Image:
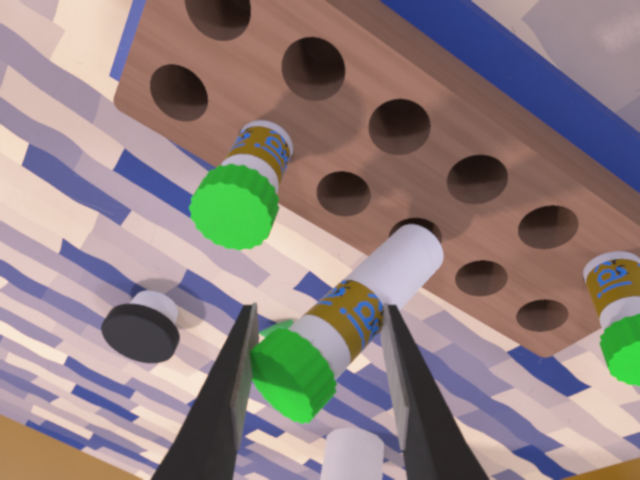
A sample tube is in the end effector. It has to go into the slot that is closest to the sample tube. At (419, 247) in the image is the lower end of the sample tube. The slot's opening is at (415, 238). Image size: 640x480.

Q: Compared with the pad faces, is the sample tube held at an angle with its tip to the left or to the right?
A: Right
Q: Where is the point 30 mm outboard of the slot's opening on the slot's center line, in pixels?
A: (414, 297)
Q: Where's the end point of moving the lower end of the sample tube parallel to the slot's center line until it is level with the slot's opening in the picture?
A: (419, 226)
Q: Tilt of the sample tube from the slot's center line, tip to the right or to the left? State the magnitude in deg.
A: 30° right
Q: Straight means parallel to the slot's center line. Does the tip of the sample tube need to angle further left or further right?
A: Further left
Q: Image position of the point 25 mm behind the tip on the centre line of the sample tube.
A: (379, 286)
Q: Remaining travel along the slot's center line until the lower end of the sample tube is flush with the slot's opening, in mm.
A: 11.3 mm
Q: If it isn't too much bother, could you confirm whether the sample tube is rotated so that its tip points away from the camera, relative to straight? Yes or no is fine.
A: Yes
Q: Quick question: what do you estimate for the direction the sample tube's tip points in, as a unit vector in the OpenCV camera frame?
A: [0.63, -0.49, 0.60]
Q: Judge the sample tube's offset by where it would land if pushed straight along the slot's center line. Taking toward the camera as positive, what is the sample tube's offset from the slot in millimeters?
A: 5.4 mm
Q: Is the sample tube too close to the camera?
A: Yes.
